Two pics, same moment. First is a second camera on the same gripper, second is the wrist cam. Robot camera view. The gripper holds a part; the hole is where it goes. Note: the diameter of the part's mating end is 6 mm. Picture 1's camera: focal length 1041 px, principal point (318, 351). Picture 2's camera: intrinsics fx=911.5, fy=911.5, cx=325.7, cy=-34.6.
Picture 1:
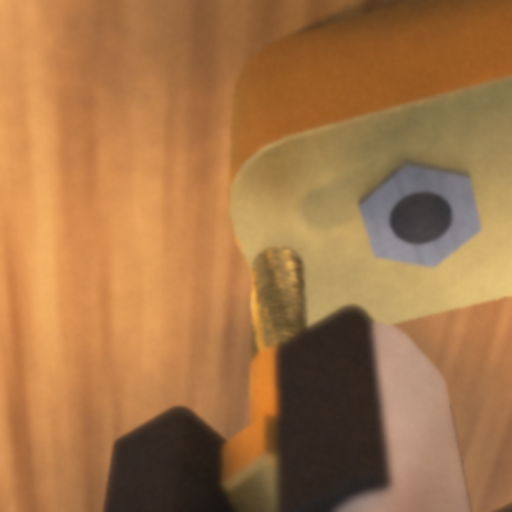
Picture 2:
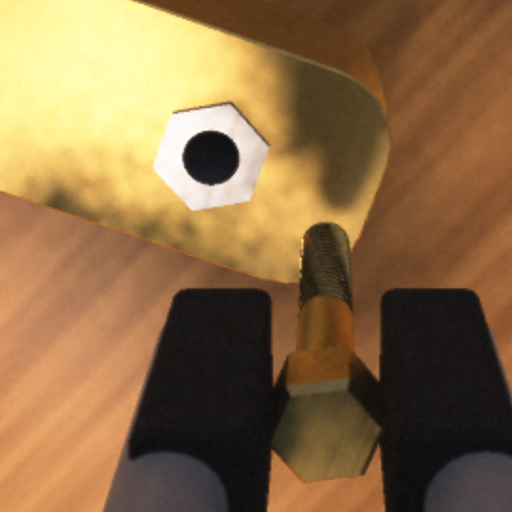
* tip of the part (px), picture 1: (278, 266)
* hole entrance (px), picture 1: (421, 218)
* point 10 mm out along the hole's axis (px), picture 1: (431, 269)
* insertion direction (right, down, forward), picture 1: [-0.04, -0.66, 0.75]
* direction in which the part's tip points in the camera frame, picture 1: [-0.04, -0.65, 0.76]
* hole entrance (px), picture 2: (211, 157)
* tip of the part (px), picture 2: (325, 242)
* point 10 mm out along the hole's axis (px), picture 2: (201, 189)
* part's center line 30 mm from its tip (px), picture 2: (325, 398)
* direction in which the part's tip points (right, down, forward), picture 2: [0.00, -0.17, 0.99]
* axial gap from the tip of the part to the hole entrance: 6.4 mm
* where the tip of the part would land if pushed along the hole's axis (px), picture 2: (325, 220)
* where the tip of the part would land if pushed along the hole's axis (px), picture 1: (277, 233)
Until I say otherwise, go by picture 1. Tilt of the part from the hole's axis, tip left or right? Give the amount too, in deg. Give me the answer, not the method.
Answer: 0 deg
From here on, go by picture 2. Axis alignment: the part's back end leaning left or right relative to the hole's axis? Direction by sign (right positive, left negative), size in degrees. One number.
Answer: 0
